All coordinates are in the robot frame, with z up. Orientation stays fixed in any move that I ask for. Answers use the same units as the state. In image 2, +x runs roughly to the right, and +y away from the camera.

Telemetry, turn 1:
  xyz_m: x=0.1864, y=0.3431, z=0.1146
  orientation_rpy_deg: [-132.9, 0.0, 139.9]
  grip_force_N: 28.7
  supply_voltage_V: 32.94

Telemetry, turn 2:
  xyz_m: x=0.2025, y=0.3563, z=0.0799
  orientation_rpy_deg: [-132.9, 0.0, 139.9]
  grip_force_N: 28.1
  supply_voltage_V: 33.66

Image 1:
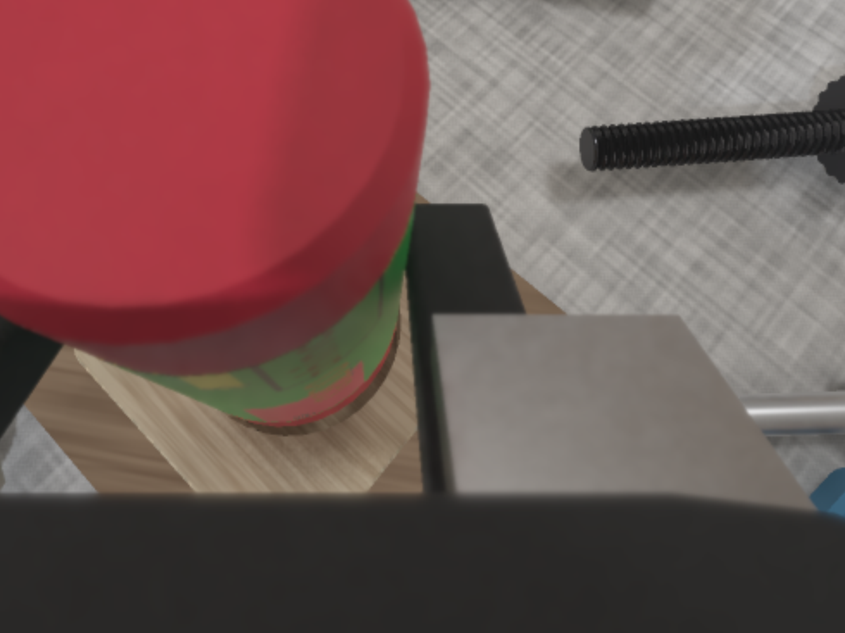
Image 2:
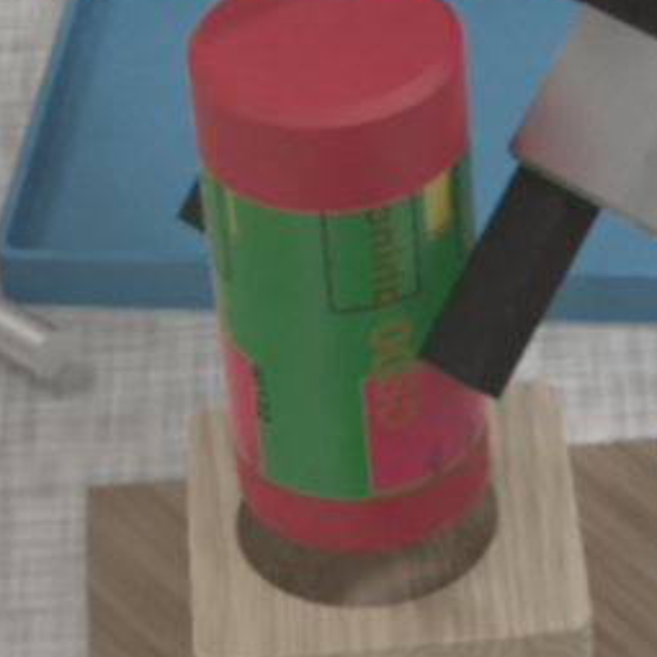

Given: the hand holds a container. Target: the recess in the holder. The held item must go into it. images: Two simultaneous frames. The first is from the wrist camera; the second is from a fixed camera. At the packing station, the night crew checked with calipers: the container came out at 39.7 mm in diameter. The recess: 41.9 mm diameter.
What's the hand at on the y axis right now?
0.3563
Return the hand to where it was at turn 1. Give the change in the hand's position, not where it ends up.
x=-0.0161, y=-0.0132, z=0.0347
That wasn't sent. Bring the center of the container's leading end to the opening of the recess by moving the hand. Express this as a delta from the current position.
x=-0.0001, y=-0.0002, z=-0.0092
